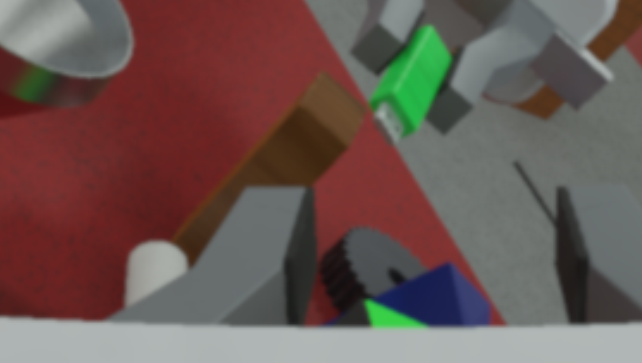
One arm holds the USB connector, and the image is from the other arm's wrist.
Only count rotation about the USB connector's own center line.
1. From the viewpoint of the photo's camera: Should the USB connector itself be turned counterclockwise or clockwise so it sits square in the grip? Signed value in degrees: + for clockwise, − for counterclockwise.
-18
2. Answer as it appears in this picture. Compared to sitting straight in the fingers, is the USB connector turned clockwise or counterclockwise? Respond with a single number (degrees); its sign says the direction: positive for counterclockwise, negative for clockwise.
-18
